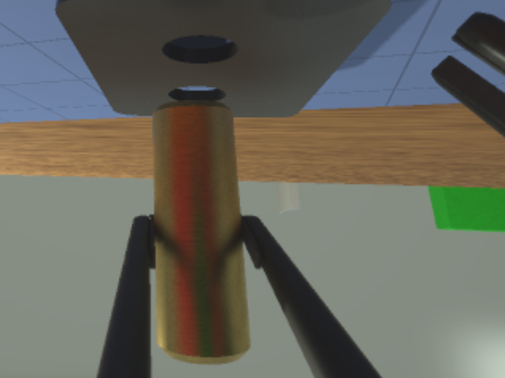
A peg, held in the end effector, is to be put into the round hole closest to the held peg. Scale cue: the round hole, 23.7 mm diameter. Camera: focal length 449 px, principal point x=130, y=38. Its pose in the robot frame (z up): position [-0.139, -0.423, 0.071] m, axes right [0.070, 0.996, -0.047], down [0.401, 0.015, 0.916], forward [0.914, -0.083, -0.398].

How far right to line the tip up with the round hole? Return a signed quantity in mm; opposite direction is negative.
2.6
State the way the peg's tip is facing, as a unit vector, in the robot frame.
[-0.07, -0.04, -1.00]
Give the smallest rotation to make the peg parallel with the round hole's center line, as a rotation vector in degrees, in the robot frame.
[3, -4, 0]
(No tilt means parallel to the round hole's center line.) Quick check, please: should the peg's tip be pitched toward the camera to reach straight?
No
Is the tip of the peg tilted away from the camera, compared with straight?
No
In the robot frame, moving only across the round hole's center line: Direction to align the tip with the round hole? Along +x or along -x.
+x
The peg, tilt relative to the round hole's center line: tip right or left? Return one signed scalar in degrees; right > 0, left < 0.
-2
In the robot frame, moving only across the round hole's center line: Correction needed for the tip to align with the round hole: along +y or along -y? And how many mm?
2.8 mm +y
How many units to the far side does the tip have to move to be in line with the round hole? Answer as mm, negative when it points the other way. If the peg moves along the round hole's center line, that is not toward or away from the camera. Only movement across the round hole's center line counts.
3.7
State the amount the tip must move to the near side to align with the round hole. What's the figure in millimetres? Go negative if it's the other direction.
-3.7
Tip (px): x=191, y=106
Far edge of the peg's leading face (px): x=192, y=112
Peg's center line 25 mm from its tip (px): x=196, y=197
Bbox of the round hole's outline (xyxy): [162, 35, 238, 63]
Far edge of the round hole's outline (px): x=199, y=63
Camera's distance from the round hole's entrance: 14.4 cm
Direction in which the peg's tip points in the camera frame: [0.00, -0.94, 0.33]
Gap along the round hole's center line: 19.2 mm
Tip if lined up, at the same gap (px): x=200, y=109
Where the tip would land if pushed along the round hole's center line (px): x=191, y=46
